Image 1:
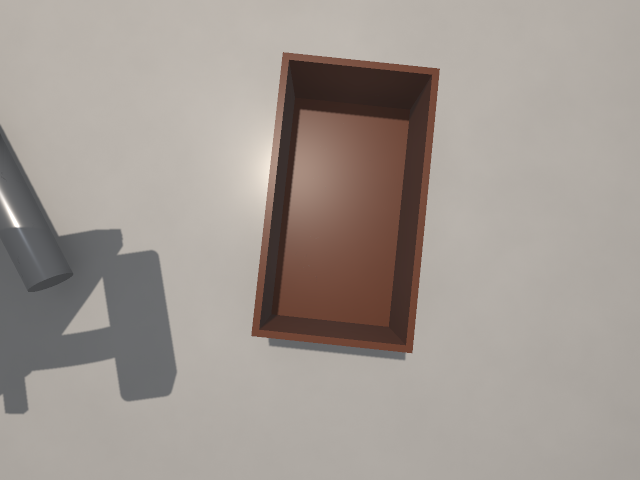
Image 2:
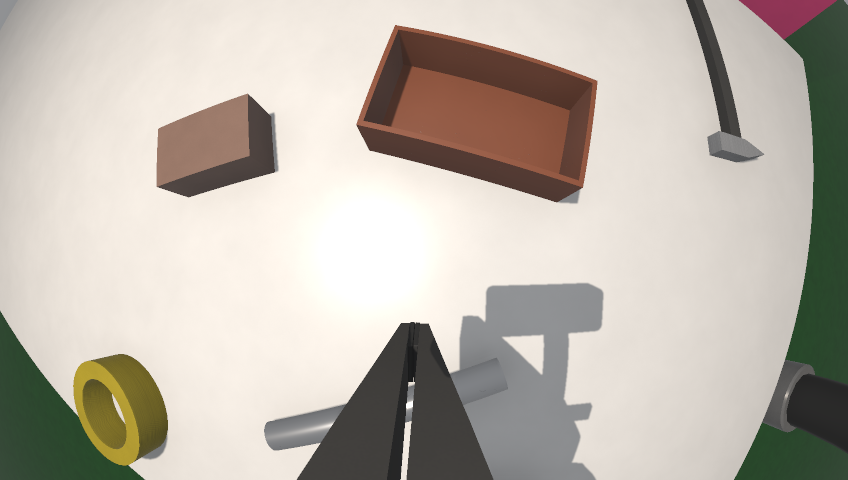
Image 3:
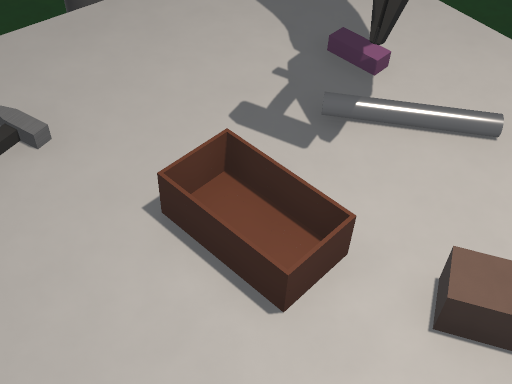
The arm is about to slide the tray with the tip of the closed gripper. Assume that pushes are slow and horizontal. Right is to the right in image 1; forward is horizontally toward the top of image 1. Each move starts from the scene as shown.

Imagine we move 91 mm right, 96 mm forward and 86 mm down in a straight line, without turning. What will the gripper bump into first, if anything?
Nothing

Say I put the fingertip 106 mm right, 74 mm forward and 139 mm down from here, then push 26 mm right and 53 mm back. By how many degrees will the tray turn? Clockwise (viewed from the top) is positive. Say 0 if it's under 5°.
15

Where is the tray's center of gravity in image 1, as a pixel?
[342, 207]

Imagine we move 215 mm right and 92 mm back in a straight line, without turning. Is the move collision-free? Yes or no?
Yes

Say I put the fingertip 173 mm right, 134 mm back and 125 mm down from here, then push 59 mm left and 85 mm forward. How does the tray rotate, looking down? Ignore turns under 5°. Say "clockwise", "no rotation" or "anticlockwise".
clockwise

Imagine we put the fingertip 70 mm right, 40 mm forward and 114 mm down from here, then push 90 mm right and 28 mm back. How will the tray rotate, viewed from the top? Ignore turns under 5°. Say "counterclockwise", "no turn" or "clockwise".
clockwise
